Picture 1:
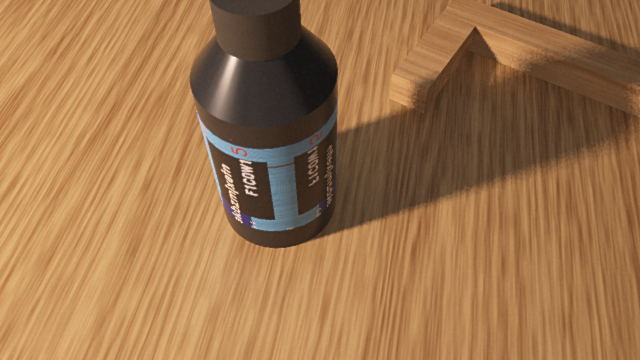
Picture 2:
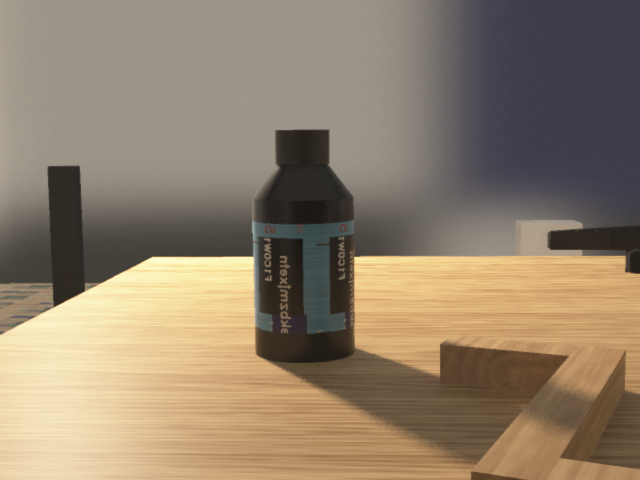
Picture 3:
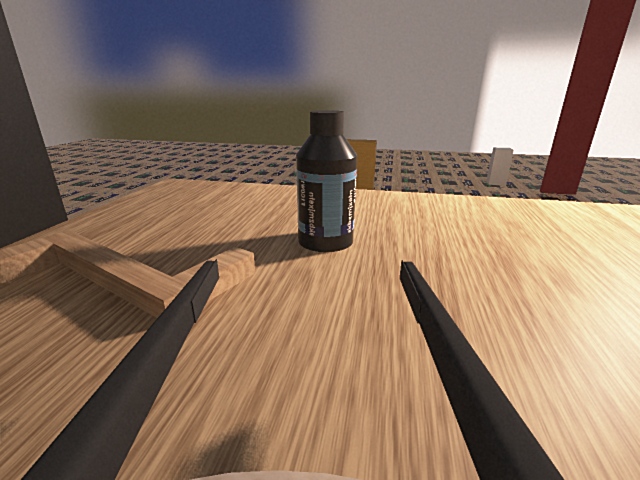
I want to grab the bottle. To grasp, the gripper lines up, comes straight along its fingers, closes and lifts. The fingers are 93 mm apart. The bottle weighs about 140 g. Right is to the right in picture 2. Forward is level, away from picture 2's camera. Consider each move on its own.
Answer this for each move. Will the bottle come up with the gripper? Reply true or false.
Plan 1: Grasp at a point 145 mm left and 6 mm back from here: true
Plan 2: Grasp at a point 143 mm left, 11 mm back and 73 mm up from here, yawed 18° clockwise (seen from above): false
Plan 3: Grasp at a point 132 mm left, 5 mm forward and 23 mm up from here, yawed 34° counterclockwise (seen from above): false
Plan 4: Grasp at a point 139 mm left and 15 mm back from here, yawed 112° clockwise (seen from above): true
